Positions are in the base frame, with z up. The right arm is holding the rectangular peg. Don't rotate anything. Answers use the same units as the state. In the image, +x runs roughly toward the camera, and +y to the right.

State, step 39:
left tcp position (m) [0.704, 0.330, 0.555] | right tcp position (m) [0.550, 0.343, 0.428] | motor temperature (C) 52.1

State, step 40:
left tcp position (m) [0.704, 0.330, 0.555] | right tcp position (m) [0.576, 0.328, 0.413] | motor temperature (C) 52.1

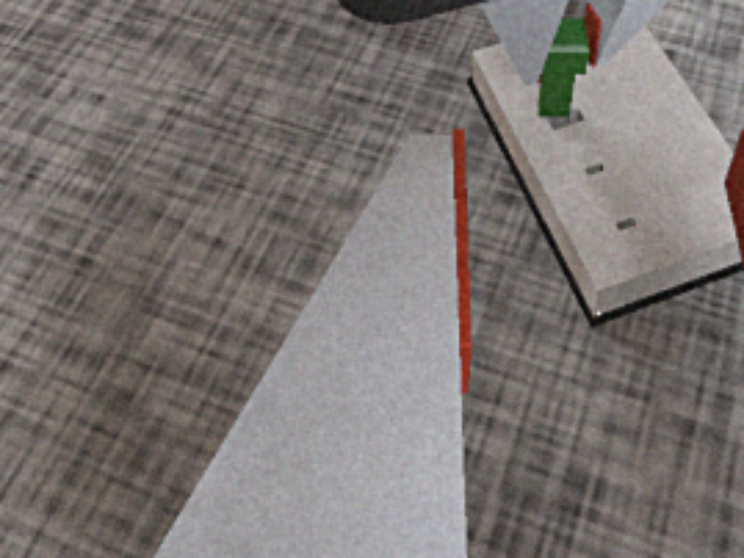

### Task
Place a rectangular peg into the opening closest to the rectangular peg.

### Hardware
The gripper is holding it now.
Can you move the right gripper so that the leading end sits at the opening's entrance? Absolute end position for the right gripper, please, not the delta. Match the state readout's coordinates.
[0.578, 0.331, 0.413]
